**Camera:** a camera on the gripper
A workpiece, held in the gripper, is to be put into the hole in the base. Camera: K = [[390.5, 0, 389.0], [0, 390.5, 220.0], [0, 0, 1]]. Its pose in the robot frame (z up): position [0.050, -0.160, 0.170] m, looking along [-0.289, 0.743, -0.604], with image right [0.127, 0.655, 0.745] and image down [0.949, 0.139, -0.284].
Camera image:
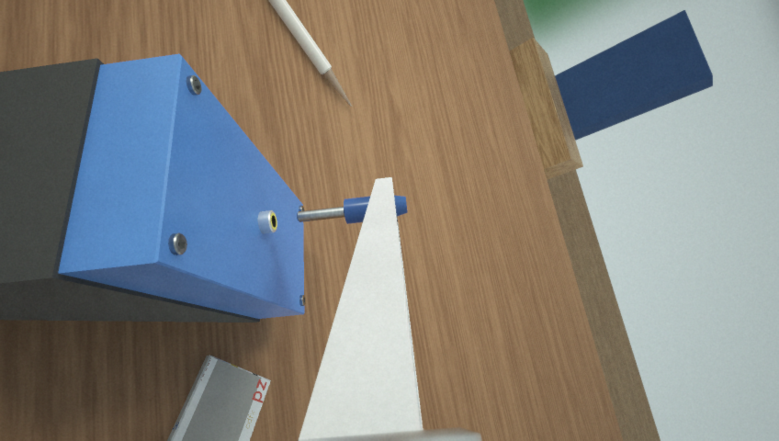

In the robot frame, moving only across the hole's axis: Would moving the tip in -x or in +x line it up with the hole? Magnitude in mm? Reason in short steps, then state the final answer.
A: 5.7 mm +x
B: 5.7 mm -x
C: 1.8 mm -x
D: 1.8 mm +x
Move down in the image ≈ 0.6 mm, along [0.95, 0.24, -0.22]
Move away from the camera ≈ -3.7 mm, along [-0.32, 0.77, -0.55]
x: 0.6 × 0.95 + -3.7 × -0.32 = 1.8 mm
Answer: D
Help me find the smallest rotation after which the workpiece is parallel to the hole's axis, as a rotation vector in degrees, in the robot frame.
[0, 0, 0]
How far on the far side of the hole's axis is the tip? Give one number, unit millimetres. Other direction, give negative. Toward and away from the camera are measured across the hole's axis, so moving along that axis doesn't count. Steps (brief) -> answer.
Tip at (297, 217), hole at (273, 221)
Gap along the axis ≈ 7.8 mm
Pushed straight in, it lands at (277, 219)
Its miss has a component of 3.6 px away from the camera
Scale that way ≈ 0.96 px/mm
Offset = 3.6 / 0.96 = 3.8 mm
Answer: 3.8
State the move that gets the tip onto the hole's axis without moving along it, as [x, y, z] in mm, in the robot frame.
[1.7, -2.7, 1.9]
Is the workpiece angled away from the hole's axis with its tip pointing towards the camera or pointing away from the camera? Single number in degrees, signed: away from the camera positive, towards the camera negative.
0
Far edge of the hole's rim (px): (275, 221)
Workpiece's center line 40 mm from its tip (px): (406, 204)
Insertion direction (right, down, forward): [-0.99, 0.11, 0.06]
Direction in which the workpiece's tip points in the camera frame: [-0.99, 0.11, 0.06]
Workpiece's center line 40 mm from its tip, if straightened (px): (406, 204)
